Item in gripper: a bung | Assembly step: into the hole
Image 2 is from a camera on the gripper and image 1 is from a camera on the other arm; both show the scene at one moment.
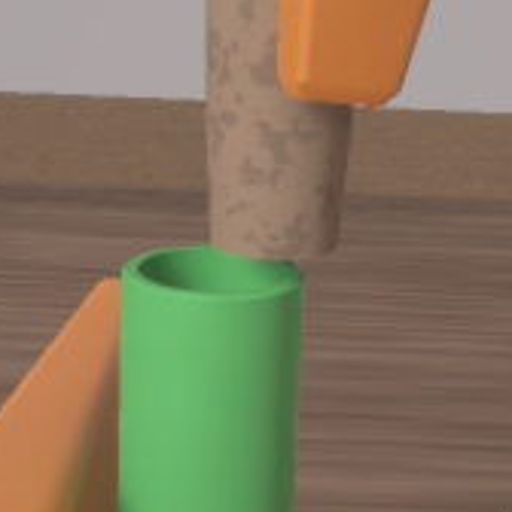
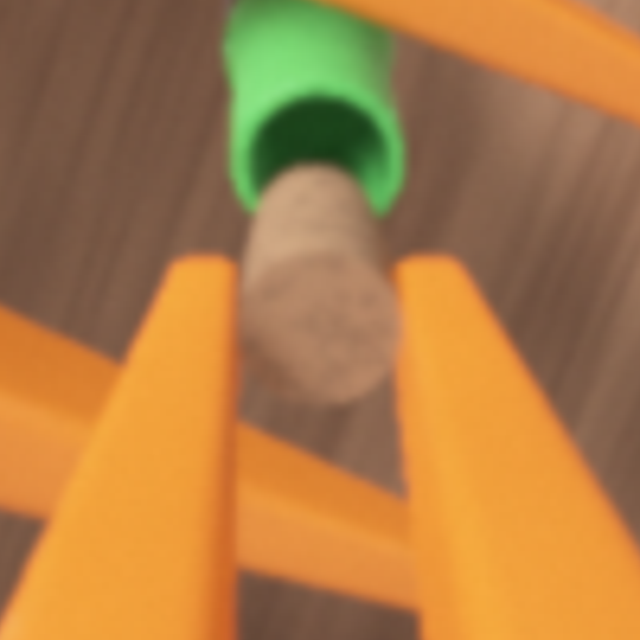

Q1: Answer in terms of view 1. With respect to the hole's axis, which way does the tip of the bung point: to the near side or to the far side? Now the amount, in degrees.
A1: 1° to the far side
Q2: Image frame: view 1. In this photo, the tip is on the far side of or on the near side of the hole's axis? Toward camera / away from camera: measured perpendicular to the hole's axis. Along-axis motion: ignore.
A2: far side
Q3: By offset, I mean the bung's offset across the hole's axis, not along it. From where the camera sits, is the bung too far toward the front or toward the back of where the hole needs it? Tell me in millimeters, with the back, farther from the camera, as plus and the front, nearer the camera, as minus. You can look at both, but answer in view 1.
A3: +2 mm
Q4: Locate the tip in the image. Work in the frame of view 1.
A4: [273, 241]
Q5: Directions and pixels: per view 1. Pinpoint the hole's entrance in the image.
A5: [214, 269]
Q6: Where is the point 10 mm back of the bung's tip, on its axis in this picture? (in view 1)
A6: [278, 146]
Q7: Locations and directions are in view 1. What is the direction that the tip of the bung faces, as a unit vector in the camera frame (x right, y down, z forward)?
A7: [-0.05, 0.97, 0.22]
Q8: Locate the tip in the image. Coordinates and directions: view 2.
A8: [315, 225]
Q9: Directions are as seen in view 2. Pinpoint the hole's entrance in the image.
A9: [318, 162]
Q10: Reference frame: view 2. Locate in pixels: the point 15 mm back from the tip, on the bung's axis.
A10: [317, 279]
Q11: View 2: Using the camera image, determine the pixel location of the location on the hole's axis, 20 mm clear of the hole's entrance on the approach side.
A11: [324, 230]
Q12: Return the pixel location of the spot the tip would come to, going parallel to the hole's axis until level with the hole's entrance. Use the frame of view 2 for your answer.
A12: [315, 216]
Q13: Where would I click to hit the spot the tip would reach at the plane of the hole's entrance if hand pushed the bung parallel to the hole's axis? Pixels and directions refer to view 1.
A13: [272, 266]
